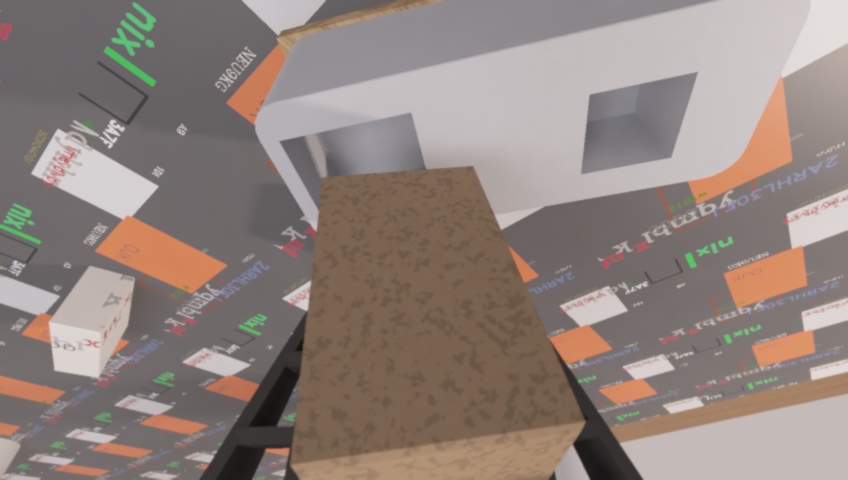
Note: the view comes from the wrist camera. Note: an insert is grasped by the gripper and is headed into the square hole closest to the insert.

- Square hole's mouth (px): (365, 181)
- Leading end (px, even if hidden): (402, 226)
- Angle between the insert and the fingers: 18°
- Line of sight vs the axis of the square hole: 38°
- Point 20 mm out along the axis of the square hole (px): (361, 221)
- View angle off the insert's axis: 40°
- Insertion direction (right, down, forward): [-0.04, -0.73, 0.68]
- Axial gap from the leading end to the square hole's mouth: 19 mm
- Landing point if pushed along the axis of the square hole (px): (402, 188)
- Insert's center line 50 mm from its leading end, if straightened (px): (401, 383)
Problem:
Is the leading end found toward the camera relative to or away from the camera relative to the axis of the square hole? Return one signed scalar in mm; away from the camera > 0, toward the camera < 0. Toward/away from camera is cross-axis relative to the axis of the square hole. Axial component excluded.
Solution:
2
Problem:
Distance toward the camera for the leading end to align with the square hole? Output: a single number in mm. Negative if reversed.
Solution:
2
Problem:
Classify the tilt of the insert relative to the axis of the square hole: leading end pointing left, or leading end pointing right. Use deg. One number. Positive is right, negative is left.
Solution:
-5
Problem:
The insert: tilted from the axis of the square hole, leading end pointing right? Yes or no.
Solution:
No
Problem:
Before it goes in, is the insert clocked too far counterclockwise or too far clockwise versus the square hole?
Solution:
clockwise
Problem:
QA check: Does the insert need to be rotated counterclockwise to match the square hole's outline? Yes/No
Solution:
Yes
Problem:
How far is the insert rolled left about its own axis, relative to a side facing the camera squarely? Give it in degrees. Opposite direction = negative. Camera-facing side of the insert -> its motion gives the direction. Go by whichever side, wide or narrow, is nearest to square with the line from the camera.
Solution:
-4
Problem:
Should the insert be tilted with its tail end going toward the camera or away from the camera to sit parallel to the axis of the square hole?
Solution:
Away
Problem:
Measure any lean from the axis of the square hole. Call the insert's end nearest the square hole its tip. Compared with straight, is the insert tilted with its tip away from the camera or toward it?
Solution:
It's tilted with its tip away from the camera.
